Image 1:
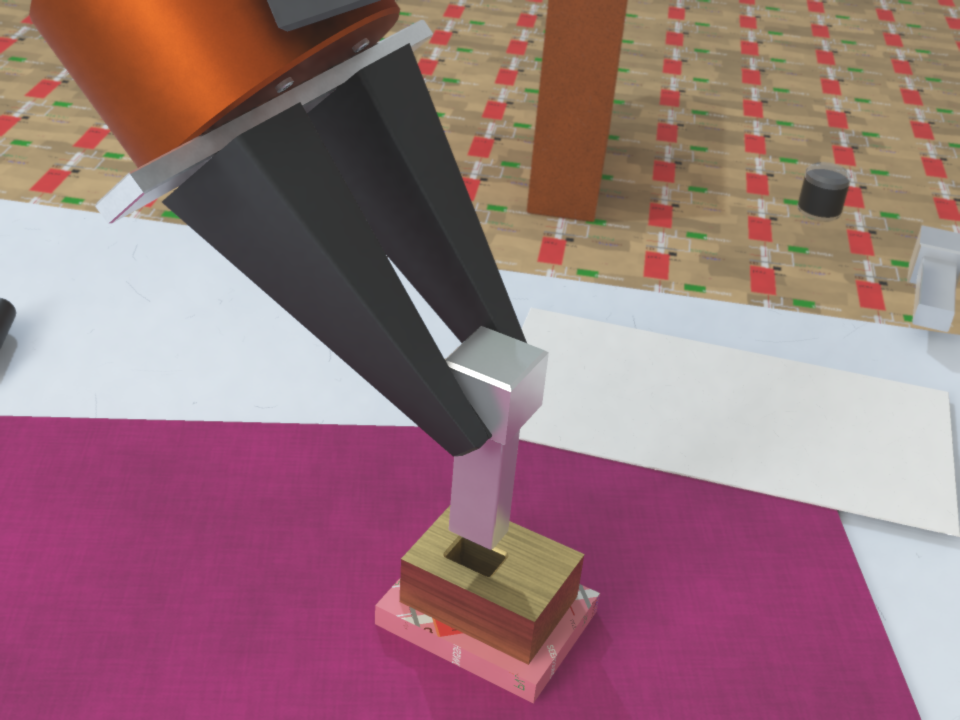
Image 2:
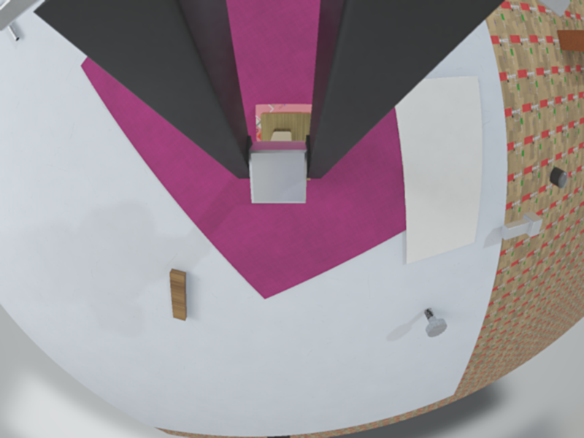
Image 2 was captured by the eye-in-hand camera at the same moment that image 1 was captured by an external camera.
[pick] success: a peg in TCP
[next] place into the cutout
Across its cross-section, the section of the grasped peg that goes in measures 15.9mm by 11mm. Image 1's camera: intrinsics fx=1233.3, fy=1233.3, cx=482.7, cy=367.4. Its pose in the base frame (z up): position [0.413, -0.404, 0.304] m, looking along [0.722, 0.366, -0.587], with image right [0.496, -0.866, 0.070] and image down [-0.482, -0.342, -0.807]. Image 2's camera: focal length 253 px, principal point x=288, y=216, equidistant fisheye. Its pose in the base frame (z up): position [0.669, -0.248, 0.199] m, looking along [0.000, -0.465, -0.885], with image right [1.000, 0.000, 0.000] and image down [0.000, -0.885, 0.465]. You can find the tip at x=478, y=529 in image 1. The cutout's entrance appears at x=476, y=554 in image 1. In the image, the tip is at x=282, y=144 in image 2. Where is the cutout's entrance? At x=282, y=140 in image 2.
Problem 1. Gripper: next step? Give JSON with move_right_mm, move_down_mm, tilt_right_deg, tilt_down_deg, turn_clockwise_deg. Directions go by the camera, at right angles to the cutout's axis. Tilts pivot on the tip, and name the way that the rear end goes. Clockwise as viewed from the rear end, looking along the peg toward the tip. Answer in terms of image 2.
{"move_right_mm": 0.0, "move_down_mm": -0.1, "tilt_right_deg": 0, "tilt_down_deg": 0, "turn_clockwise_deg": 0}
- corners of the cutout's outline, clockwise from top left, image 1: x=463, y=534, x=507, y=554, x=489, y=575, x=444, y=555
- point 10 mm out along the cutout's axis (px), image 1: x=478, y=531
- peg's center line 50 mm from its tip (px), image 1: x=490, y=402
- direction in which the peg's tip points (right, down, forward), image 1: [-0.07, 0.81, 0.59]
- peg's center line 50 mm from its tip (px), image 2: x=279, y=166
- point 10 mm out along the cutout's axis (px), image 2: x=282, y=143
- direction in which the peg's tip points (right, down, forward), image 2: [0.00, -0.47, 0.88]
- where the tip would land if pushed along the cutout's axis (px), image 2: x=282, y=140
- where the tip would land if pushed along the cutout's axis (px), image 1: x=476, y=554
